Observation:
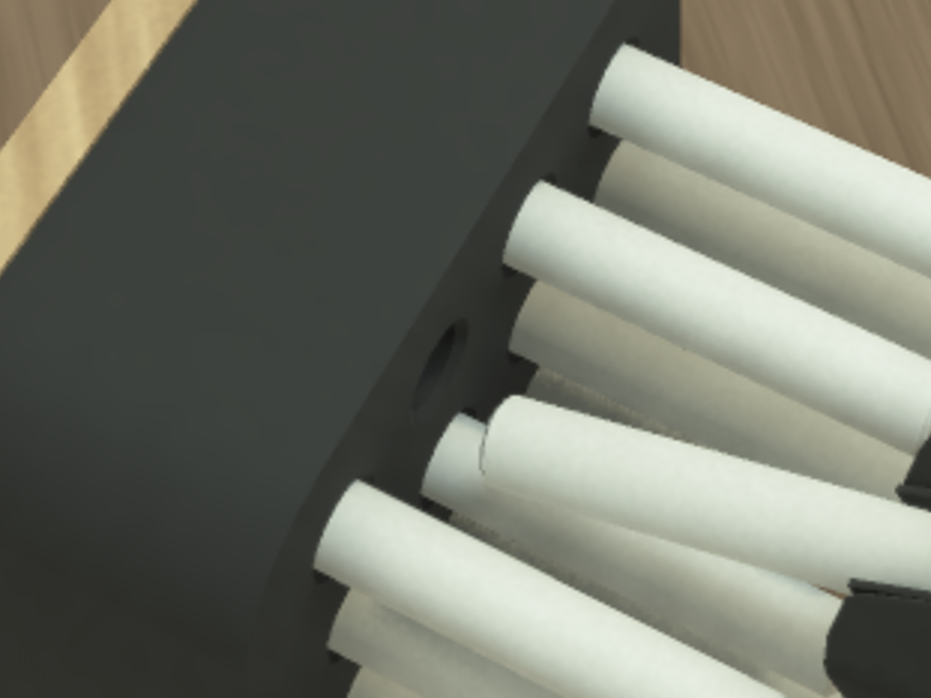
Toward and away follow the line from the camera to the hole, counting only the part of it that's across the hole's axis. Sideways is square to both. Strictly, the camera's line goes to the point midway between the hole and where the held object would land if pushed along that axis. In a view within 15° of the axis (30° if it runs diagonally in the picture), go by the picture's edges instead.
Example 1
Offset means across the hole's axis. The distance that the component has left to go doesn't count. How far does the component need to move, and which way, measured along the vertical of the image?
2.6 mm toward the top

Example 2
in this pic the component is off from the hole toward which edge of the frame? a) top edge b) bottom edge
b

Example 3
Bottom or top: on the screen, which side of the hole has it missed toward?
bottom

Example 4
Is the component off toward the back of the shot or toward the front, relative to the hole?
Toward the front

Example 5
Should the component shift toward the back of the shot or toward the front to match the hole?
Toward the back

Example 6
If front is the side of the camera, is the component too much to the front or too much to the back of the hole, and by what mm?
Too much to the front, 1.3 mm.

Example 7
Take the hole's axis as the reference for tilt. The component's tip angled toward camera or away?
away

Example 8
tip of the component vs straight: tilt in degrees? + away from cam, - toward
+11°

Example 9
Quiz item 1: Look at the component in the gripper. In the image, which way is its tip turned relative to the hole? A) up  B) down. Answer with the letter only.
B

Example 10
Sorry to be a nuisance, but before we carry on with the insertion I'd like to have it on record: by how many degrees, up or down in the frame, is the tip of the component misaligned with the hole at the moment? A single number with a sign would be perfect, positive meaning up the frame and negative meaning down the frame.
-9°
